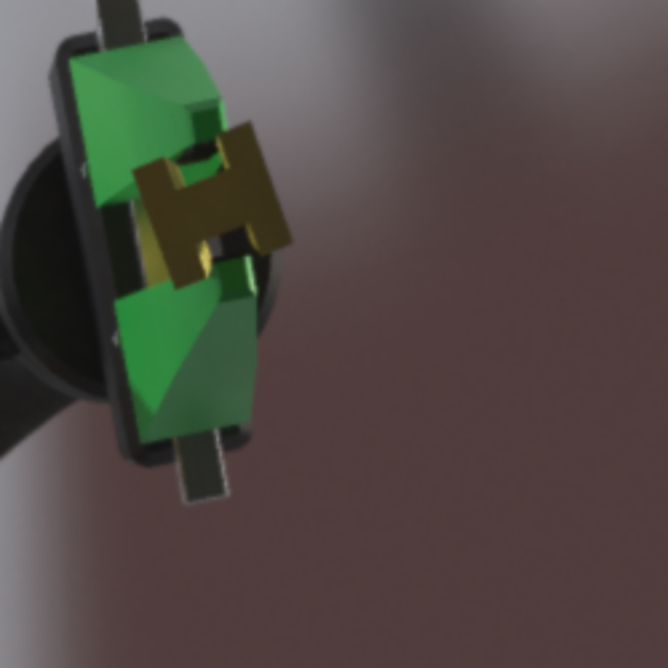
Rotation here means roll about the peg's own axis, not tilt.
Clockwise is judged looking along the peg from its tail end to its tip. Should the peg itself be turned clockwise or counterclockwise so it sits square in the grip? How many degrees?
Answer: 10° counterclockwise
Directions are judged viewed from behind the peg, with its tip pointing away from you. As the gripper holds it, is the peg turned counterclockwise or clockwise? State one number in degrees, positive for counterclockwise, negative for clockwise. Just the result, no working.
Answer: -10
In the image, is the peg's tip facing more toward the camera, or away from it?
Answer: toward
